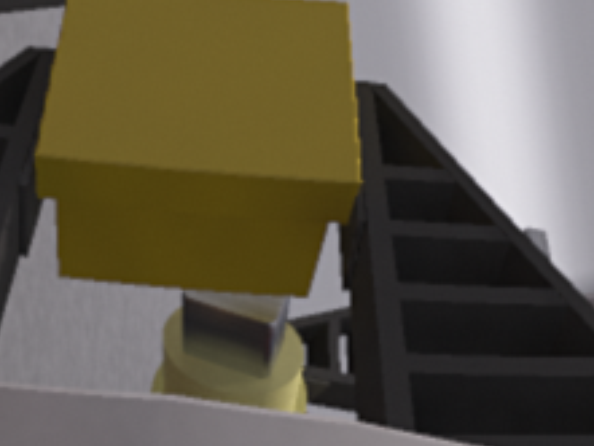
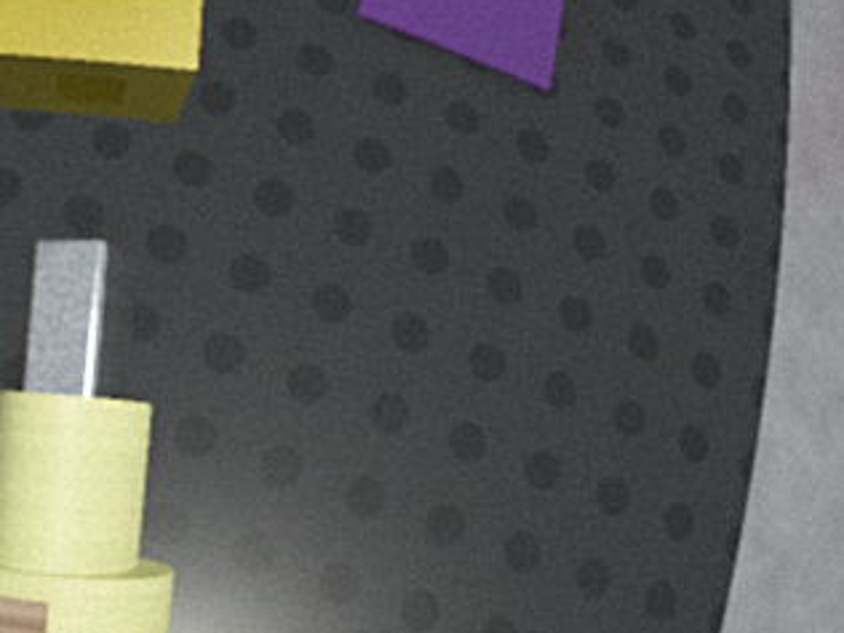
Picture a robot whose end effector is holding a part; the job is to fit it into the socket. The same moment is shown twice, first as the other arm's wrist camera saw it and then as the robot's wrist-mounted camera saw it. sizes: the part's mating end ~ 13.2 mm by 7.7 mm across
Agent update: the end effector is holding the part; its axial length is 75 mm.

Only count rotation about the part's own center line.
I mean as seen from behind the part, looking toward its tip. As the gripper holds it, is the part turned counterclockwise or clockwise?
Counterclockwise
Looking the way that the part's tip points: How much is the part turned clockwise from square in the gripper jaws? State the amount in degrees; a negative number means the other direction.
-18
